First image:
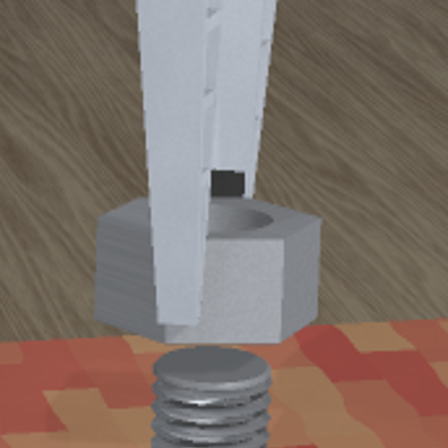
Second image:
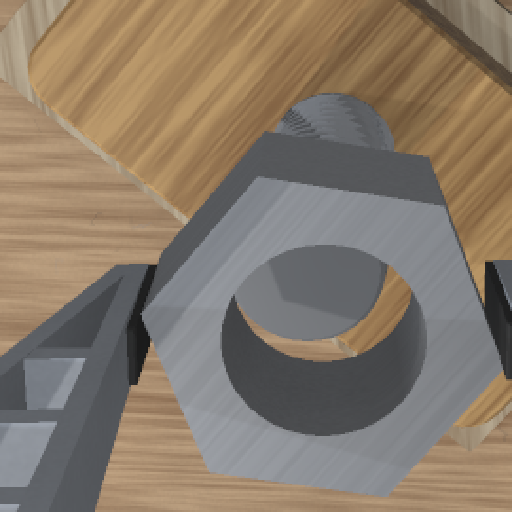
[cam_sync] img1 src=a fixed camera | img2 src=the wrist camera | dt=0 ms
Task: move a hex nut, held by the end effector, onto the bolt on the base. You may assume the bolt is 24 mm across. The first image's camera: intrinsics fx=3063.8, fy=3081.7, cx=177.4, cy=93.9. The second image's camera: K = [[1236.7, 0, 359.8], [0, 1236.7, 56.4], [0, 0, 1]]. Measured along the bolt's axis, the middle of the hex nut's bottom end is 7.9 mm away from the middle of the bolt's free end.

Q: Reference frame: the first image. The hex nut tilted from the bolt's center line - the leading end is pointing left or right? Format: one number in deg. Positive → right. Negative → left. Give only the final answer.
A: 0

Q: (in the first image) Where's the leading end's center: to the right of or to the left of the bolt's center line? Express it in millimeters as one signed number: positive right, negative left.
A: -1

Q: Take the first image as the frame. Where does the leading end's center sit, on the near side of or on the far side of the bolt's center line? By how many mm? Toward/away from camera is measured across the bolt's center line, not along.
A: Far side, 4 mm

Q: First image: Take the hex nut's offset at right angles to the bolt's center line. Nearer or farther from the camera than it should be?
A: farther

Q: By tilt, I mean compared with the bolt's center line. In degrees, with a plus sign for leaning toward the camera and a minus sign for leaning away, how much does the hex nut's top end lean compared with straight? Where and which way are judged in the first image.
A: -5°

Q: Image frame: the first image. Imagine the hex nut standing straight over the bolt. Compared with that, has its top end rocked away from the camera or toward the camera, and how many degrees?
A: Away from the camera, 5 degrees.
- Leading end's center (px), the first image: [206, 319]
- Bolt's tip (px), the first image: [212, 364]
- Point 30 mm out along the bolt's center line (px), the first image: [216, 216]
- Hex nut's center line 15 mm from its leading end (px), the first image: [209, 244]
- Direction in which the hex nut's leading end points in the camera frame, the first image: [-0.03, 0.98, 0.17]
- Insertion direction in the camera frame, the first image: [-0.03, 0.97, 0.25]
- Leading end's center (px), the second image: [323, 277]
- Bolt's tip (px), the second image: [305, 268]
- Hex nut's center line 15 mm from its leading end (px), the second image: [323, 323]
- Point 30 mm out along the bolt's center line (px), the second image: [282, 364]
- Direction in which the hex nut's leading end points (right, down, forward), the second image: [-0.03, -0.21, 0.98]
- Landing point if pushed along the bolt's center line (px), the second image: [327, 255]
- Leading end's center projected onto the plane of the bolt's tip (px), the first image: [205, 358]
